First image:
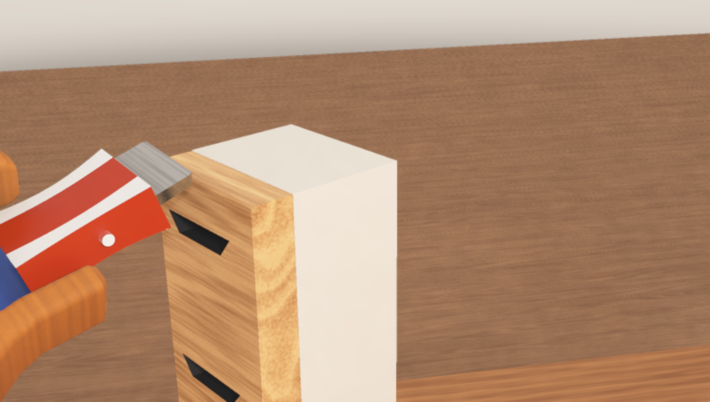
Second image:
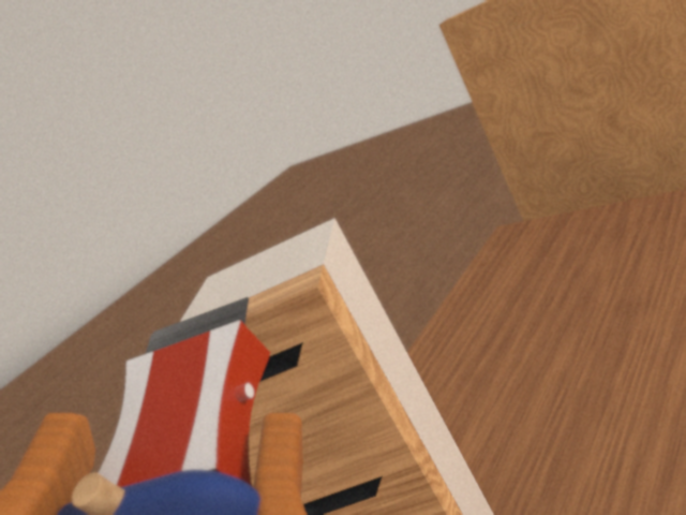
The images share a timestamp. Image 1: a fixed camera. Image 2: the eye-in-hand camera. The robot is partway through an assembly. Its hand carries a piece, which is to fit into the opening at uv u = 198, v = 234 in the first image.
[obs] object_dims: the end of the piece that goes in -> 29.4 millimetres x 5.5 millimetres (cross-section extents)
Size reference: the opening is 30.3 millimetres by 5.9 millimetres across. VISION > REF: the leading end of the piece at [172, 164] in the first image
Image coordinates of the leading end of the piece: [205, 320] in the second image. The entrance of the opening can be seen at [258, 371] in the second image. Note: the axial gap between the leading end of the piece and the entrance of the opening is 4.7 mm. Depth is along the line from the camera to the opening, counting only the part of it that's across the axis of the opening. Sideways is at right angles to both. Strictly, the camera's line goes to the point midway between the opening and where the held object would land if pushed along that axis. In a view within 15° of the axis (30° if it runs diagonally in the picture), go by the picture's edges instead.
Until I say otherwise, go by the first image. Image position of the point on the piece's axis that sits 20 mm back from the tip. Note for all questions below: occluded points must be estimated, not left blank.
[105, 204]

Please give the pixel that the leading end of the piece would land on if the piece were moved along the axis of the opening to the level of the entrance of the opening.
[187, 160]

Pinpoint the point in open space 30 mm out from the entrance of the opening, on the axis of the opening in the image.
[95, 267]

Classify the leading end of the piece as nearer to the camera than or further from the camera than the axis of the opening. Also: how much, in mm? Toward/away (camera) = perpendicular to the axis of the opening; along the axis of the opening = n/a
6.3 mm nearer

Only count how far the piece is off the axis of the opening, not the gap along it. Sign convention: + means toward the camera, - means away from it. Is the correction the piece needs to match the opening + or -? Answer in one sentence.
The correction is -.

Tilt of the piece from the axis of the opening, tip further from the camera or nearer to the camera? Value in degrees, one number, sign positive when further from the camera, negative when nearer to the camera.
-14.7

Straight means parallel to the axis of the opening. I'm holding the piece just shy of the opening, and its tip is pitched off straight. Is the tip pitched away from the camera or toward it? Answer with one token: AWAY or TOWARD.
TOWARD

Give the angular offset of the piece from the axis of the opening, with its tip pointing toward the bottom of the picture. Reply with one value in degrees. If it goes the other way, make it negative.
-15.1

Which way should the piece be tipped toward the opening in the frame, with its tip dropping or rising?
dropping

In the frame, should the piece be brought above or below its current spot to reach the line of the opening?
Below

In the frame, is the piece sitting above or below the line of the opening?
Above

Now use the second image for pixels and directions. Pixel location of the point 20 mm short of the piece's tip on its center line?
[191, 387]

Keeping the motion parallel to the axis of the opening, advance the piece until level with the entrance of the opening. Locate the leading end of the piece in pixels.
[210, 312]

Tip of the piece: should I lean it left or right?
Right.

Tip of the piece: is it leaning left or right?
Left.
